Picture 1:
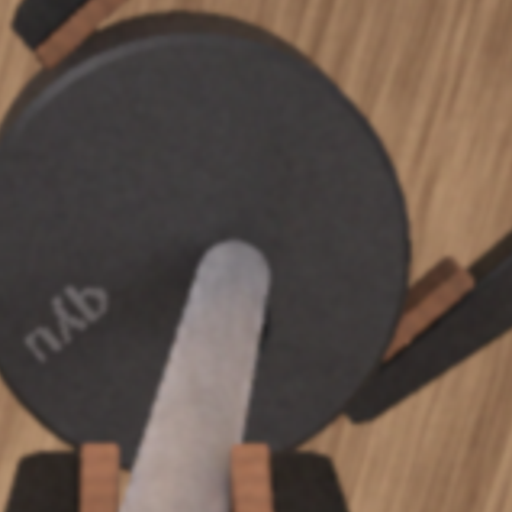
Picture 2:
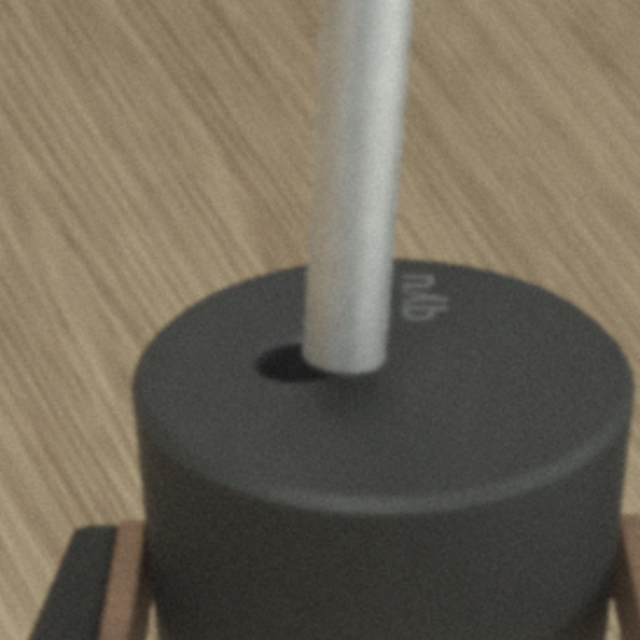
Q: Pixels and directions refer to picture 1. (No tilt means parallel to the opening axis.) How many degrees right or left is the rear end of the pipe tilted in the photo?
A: 7° left.
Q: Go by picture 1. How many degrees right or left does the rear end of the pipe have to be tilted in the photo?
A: 7° right.
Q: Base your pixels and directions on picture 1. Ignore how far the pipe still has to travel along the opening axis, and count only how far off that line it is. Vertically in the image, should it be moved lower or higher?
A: Lower
